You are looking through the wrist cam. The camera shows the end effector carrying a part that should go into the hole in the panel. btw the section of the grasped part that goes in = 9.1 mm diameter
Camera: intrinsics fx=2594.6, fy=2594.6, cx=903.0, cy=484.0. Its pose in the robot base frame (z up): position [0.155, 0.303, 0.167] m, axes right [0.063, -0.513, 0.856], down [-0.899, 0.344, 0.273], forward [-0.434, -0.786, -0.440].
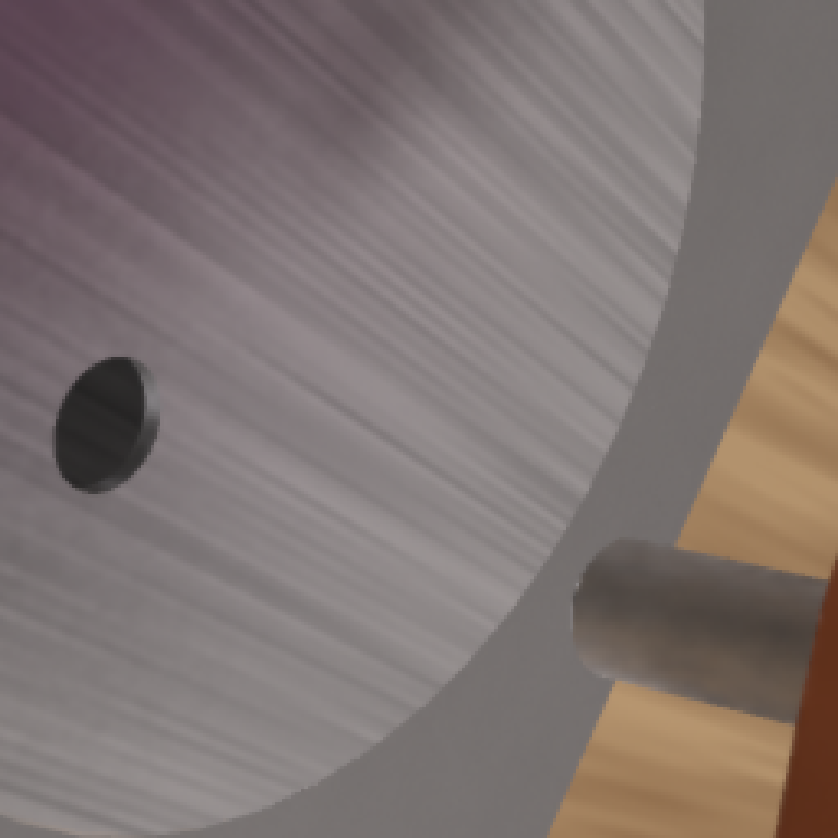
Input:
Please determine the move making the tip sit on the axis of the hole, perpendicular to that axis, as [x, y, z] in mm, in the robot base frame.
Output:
[1.6, 2.7, 0.0]

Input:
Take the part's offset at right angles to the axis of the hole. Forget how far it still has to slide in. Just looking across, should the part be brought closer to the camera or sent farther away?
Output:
closer

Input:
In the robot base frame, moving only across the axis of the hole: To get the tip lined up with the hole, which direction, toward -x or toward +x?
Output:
+x

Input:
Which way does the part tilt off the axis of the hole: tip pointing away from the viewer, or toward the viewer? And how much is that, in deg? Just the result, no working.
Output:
away, 7°

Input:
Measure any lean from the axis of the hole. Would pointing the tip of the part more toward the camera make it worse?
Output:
No

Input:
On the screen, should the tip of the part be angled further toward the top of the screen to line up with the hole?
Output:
Yes

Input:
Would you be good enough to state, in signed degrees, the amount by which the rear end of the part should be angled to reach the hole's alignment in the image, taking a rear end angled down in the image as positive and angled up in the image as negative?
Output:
+5°

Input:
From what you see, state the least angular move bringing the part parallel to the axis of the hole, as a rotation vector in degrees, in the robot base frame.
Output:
[3, -9, 0]

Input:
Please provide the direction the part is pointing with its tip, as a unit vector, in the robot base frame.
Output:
[-0.15, -0.06, -0.99]

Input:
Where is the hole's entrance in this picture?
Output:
(108, 425)

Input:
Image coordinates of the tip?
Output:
(609, 605)

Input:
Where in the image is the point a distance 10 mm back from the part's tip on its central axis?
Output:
(732, 634)

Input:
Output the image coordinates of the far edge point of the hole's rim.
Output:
(154, 442)

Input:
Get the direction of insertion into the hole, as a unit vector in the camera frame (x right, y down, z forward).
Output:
[-0.86, -0.27, 0.44]

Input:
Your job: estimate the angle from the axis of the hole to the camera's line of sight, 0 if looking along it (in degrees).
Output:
47°

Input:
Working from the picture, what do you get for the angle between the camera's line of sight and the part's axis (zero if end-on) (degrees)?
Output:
51°

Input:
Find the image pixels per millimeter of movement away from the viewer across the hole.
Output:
10.1

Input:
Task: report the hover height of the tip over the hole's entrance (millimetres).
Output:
42 mm

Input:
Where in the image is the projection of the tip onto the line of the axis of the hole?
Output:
(583, 598)

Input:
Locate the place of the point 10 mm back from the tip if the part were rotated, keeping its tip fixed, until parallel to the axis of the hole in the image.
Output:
(738, 652)

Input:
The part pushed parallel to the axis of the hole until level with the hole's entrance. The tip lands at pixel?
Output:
(138, 434)

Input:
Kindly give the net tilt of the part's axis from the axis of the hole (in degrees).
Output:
9°
